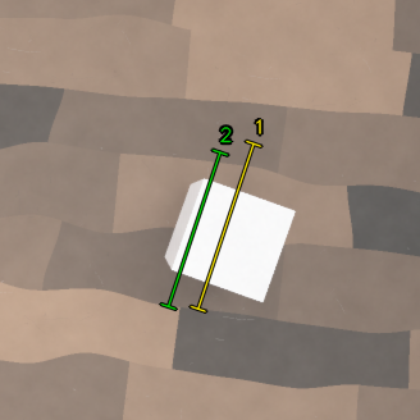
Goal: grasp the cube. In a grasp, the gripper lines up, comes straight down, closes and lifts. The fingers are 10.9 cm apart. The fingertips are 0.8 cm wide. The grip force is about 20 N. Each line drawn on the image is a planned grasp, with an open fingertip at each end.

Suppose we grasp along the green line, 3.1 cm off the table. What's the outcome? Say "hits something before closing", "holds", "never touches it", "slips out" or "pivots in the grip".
holds
